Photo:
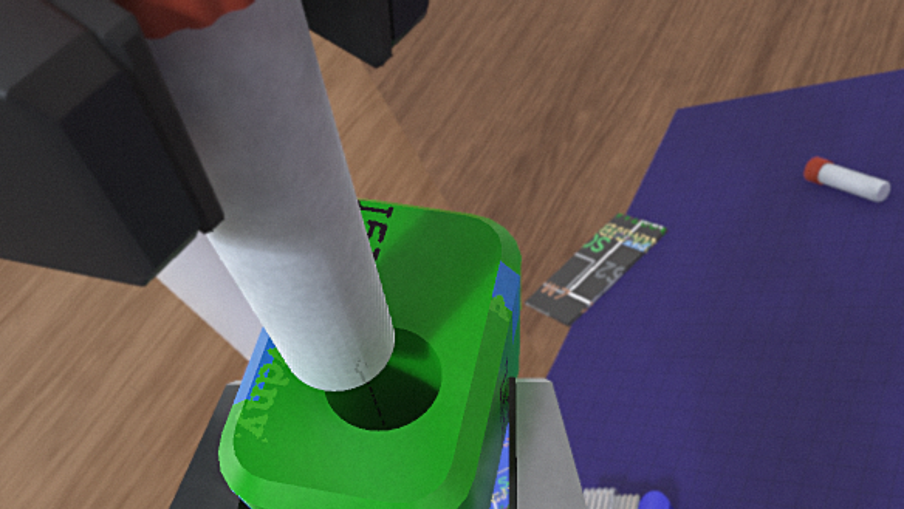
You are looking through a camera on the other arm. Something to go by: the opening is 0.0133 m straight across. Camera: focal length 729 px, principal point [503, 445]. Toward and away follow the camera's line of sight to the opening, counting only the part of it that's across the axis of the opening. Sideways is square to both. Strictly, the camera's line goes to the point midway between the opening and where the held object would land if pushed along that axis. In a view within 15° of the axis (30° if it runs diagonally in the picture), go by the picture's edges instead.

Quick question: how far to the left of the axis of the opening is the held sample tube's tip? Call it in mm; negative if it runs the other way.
3.0
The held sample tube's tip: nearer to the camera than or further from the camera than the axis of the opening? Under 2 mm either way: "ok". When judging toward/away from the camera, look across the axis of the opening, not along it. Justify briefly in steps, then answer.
Leading end at [340, 344], opening at [382, 377]
Gap along the axis ≈ 3.6 mm
Pushed straight in, it lands at [347, 361]
Its miss has a component of 26.8 px further from the camera
Scale that way ≈ 7.7 px/mm
Offset = 26.8 / 7.7 = 3.5 mm
Answer: Further
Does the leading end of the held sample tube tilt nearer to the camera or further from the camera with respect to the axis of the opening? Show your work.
If it were straight, the held sample tube would be seen about 34° from end-on
It's seen about 30° from end-on
Its back end leans 34 - 30 = 4° nearer to the camera, so its leading end points further from the camera
Answer: Further
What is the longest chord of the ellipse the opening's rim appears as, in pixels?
119 px
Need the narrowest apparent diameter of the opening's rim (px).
102 px
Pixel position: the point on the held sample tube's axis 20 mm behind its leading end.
[290, 231]
